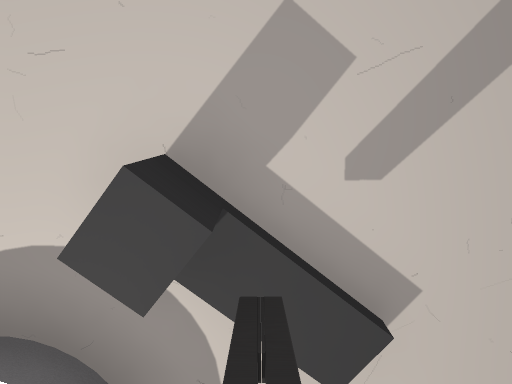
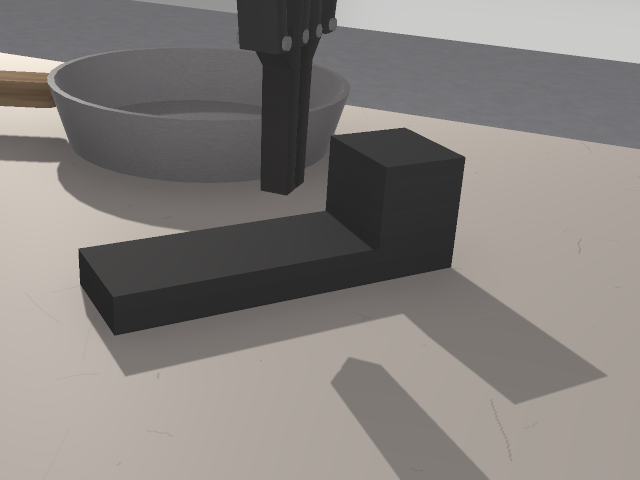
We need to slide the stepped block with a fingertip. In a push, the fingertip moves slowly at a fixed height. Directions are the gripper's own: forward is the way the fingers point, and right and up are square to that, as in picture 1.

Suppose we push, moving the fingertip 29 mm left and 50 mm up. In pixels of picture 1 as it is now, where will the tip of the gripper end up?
(178, 184)

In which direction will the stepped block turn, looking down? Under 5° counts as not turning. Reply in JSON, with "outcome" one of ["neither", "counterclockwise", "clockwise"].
{"outcome": "counterclockwise"}
